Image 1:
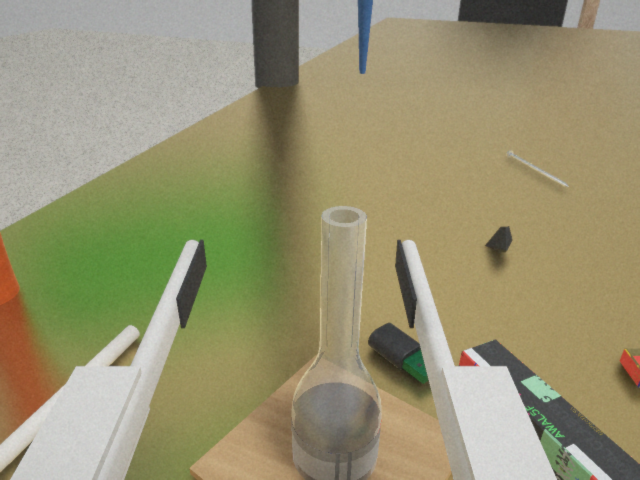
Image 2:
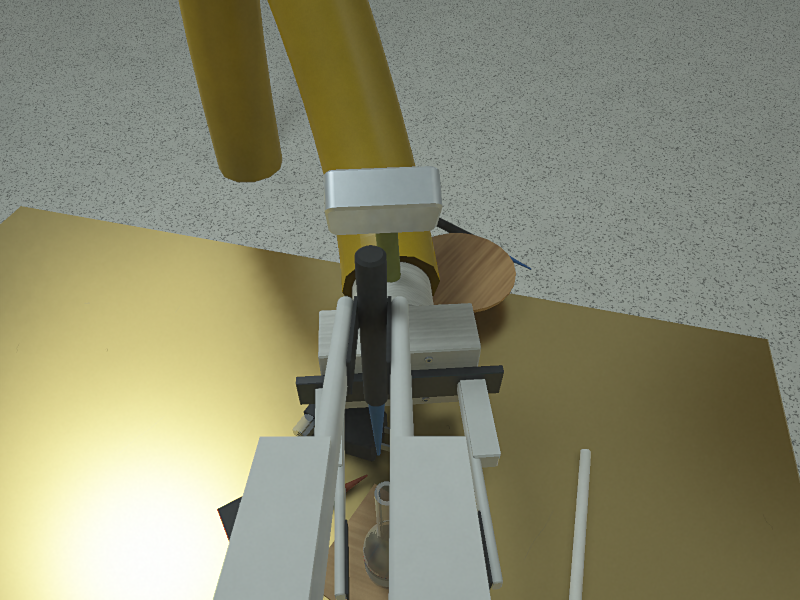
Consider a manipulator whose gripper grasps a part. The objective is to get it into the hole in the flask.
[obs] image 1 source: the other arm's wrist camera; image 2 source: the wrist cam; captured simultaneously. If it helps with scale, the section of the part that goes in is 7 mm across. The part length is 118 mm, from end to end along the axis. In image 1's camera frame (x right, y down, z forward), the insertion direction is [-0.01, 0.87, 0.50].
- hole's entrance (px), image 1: (344, 216)
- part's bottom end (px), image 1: (362, 73)
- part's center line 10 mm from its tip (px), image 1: (364, 25)
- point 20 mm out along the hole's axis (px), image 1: (347, 143)
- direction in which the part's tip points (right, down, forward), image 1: [0.00, 0.87, 0.50]
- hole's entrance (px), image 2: (386, 493)
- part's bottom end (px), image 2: (378, 454)
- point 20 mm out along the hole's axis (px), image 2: (385, 474)
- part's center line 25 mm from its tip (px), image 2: (377, 423)
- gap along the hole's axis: 37.0 mm
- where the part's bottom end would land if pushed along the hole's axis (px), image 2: (380, 491)
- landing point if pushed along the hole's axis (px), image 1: (354, 218)
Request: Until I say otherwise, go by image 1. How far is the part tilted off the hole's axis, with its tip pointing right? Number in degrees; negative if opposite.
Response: +1
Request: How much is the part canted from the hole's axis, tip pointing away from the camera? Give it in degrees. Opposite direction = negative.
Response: 0
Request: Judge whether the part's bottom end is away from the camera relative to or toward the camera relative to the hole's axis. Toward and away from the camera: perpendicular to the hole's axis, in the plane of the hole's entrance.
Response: toward
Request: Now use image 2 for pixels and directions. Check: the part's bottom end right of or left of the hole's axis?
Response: left
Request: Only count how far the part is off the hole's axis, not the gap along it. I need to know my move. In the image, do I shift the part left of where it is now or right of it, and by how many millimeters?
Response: Right of it, 2.8 mm
